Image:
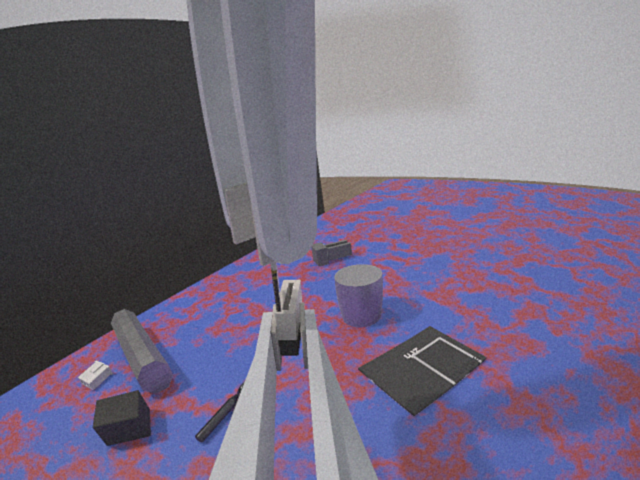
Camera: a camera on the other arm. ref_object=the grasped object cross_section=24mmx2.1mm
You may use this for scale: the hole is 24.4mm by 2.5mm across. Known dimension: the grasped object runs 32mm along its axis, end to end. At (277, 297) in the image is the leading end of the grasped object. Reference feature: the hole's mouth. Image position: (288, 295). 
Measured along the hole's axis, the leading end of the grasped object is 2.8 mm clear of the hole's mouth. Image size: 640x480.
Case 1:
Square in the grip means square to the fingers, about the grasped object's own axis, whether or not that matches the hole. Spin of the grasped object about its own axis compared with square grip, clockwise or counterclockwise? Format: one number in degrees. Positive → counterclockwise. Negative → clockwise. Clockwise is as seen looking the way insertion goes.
-29.6

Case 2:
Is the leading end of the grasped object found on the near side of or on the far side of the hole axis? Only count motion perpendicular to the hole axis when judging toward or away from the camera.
Near side

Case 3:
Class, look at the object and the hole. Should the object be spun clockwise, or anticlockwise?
clockwise

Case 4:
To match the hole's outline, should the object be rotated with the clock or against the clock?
with

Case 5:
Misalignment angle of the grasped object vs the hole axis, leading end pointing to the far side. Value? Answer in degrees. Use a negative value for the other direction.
+0.7

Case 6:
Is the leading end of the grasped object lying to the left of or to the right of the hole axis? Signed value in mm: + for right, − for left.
-4.7

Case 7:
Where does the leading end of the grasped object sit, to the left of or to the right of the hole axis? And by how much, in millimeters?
4.7 mm left
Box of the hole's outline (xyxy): [281, 282, 293, 309]
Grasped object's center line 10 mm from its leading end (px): (275, 276)
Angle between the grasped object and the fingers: 7.0°
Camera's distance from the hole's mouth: 14.8 cm
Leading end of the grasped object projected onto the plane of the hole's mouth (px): (278, 302)
